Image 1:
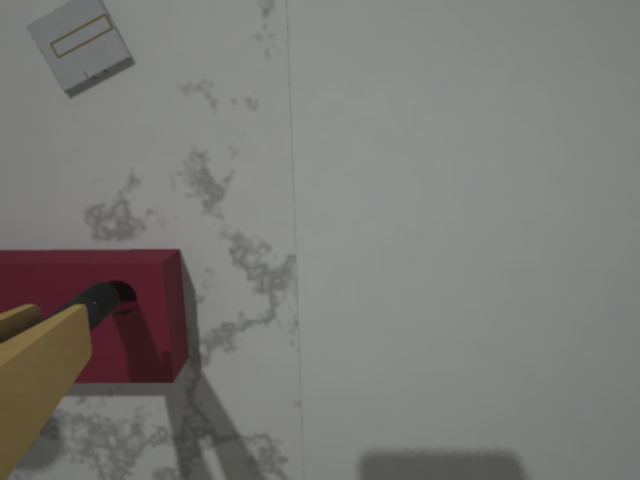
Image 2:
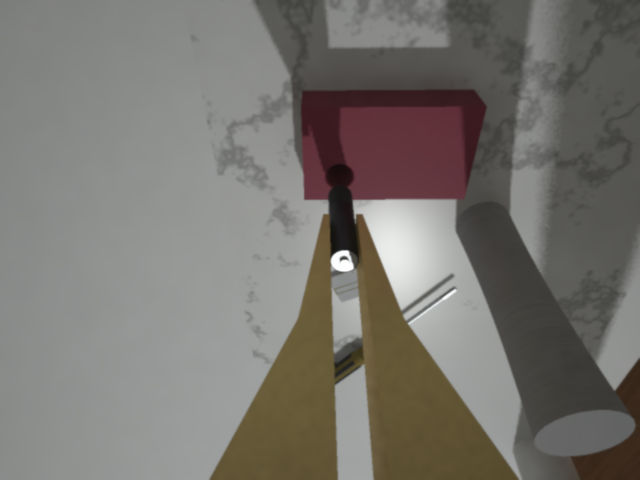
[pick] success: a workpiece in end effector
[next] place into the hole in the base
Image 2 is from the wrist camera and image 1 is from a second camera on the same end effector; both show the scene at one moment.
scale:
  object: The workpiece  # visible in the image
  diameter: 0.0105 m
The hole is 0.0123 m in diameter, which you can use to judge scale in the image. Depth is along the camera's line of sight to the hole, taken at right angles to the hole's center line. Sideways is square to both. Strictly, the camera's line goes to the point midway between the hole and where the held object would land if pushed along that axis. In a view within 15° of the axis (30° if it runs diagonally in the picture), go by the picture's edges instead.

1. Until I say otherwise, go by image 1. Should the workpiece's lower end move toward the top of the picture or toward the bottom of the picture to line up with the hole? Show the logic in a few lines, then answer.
Tip at [103, 297], hole at [118, 298]
Gap along the axis ≈ 9.2 mm
Pushed straight in, it lands at [116, 287]
Its miss has a component of 9.4 px toward the top of the picture
Scale that way ≈ 3.0 px/mm
Offset = 9.4 / 3.0 = 3.1 mm
Final answer: down
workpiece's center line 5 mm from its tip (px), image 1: [95, 303]
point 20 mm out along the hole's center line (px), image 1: [87, 322]
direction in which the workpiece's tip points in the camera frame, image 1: [0.00, -0.25, 0.97]
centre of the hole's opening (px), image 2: [339, 176]
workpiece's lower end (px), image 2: [340, 195]
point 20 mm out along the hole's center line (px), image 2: [341, 201]
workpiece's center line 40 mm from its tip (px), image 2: [344, 254]
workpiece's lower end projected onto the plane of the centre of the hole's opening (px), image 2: [339, 184]
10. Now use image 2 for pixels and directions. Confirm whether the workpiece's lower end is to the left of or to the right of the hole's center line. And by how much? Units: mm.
left, 0.3 mm
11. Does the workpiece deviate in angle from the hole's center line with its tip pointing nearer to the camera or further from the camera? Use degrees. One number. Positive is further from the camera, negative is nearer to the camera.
1
